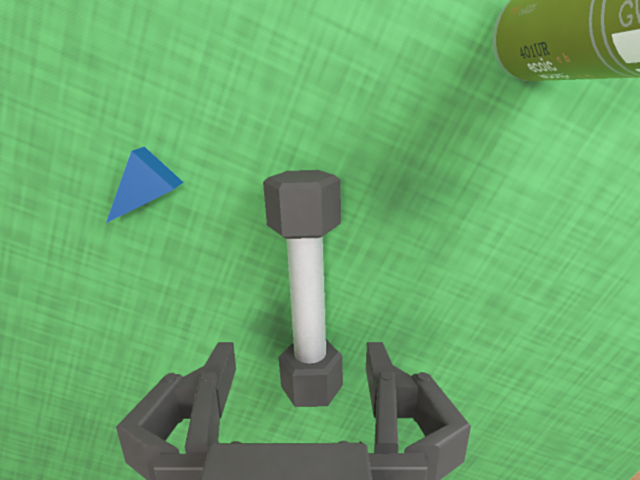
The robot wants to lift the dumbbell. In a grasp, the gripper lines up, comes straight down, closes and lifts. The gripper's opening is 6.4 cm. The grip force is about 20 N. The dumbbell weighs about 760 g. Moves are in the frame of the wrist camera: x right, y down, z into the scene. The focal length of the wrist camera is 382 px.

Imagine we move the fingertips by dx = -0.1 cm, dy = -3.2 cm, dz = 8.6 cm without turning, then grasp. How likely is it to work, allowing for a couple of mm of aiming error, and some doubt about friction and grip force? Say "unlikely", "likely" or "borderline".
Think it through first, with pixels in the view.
Open fingertips: [260, 274] and [350, 274]
Their height above the table: 1.4 cm
Way in: clear.
The fingers overlap it by 1.9 cm from their tips.
Width at the pads: 2.4 cm
Once gripped, the pads press on it head-on.
Weight: about 760 g
Center of mass: [307, 294], 1.3 cm horizontally from the middle of where it's gripped
The pads can hold that.
Answer: likely
